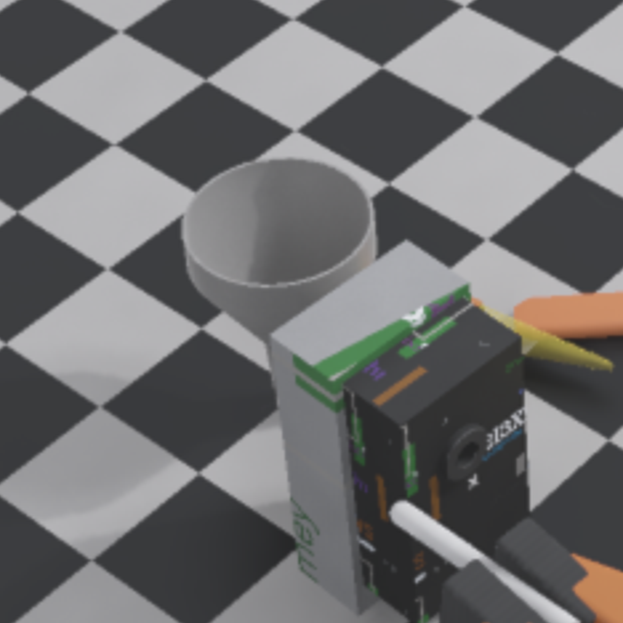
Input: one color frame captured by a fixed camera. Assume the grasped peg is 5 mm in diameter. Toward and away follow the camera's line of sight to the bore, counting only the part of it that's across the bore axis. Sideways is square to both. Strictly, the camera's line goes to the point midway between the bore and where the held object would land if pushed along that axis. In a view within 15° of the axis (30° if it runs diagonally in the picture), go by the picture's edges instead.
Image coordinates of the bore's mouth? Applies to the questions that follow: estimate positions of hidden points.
(467, 455)

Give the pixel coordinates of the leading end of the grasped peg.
(394, 507)

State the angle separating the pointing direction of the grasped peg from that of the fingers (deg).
12°

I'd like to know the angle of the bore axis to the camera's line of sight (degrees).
59°

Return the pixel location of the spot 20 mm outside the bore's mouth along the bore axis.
(533, 502)

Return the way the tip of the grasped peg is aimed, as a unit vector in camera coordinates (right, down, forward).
[-0.73, -0.39, 0.57]

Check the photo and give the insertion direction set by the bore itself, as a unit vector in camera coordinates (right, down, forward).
[-0.71, -0.42, 0.56]

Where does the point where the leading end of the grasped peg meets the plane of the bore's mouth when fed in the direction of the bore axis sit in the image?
(391, 505)

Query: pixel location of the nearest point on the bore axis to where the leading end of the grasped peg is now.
(470, 456)

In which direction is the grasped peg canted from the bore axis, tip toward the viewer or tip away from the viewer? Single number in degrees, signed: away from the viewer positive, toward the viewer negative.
1

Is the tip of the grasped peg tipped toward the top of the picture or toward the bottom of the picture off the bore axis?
down

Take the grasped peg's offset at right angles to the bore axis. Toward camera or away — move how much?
13.1 mm away from the camera.

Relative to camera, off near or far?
Near
